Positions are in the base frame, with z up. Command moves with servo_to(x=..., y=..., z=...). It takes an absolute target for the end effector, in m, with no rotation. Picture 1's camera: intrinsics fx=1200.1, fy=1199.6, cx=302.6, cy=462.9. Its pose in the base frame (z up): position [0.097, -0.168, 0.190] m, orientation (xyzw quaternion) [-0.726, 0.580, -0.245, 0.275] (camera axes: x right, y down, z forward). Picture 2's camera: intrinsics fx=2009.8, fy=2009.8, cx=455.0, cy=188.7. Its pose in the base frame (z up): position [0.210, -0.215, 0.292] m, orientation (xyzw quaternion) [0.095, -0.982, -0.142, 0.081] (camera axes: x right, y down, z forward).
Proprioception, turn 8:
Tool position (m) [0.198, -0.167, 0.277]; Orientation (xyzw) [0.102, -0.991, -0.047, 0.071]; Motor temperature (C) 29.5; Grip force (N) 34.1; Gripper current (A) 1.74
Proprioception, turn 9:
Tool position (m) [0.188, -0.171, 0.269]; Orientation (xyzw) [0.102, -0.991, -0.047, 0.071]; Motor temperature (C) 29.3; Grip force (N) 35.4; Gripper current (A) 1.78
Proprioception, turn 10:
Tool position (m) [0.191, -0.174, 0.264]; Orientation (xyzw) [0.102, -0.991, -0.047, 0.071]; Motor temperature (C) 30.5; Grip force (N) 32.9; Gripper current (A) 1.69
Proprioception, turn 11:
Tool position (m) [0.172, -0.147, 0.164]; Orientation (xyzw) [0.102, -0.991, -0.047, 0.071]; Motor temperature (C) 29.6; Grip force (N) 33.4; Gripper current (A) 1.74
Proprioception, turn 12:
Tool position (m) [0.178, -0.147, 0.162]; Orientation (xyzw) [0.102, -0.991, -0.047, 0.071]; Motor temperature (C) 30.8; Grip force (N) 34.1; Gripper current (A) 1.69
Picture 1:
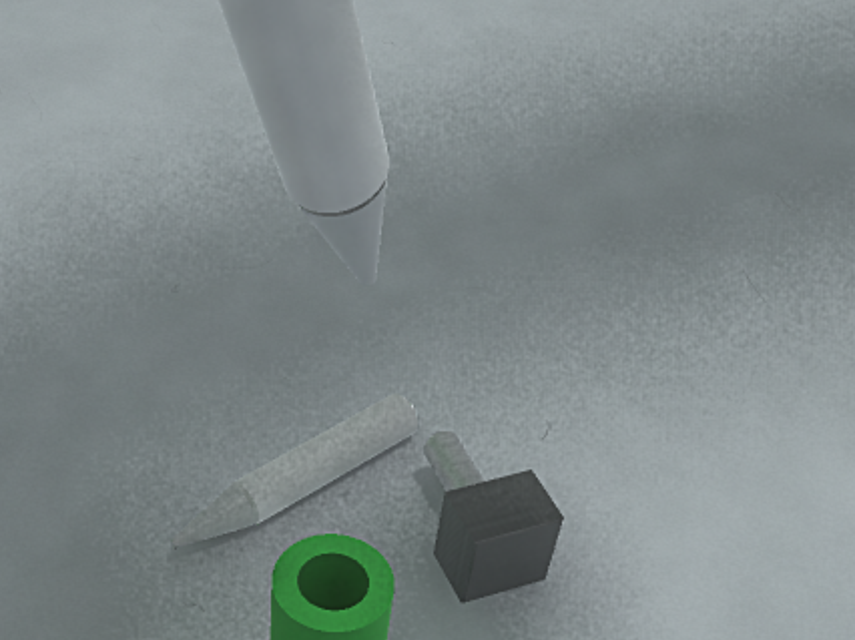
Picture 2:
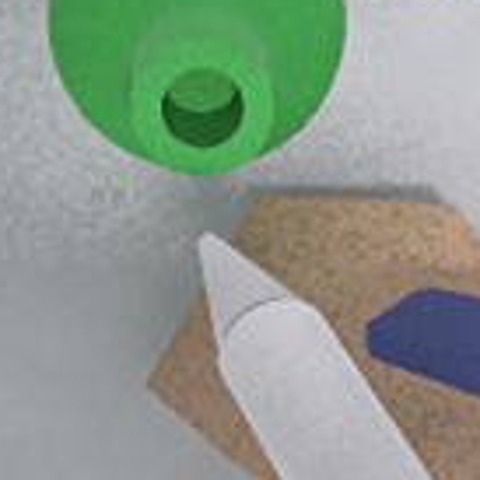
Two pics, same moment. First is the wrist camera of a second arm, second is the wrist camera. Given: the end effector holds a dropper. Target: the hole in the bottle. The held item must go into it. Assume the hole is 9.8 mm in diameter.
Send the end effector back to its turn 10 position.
servo_to(x=0.191, y=-0.174, z=0.264)

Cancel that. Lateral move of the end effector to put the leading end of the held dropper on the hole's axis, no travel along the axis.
servo_to(x=0.178, y=-0.146, z=0.162)
